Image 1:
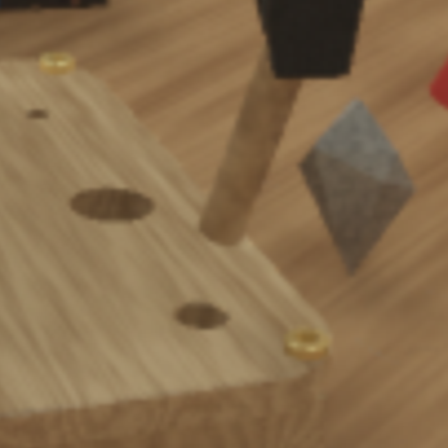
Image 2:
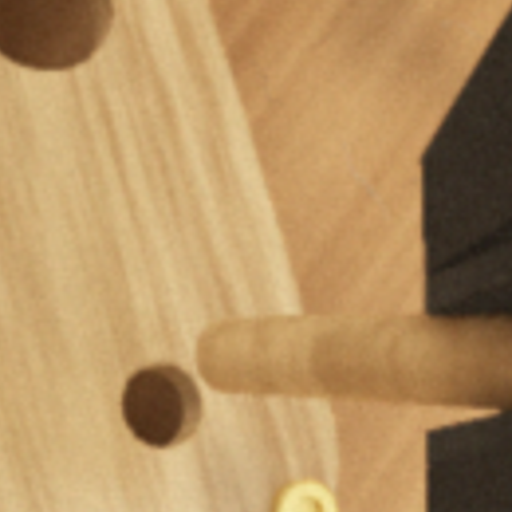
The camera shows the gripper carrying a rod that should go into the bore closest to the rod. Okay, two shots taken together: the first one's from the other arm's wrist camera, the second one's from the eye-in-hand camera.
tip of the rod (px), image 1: [219, 232]
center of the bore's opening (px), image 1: [202, 314]
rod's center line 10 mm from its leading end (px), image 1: [247, 157]
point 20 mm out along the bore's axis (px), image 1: [213, 152]
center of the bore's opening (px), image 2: [163, 405]
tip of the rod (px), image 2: [226, 355]
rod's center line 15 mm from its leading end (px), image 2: [363, 357]
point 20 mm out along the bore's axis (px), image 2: [262, 376]
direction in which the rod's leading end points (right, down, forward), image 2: [-0.58, -0.15, 0.80]
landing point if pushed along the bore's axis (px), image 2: [184, 370]
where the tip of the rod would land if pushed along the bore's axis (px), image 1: [214, 304]
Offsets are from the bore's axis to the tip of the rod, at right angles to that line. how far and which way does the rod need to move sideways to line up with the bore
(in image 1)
1.4 mm left
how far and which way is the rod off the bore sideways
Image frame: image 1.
1.4 mm right
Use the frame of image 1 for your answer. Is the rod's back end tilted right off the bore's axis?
yes
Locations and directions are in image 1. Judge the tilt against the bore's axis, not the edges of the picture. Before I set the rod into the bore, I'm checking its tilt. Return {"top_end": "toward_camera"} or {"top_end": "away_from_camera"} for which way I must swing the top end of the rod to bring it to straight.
{"top_end": "away_from_camera"}
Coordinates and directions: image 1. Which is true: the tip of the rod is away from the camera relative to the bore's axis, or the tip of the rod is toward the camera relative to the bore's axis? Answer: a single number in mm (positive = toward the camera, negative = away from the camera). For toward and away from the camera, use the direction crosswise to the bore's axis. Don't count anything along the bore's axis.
-3.0
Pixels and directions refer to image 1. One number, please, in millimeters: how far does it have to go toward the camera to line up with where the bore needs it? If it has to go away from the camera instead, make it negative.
+3.0 mm
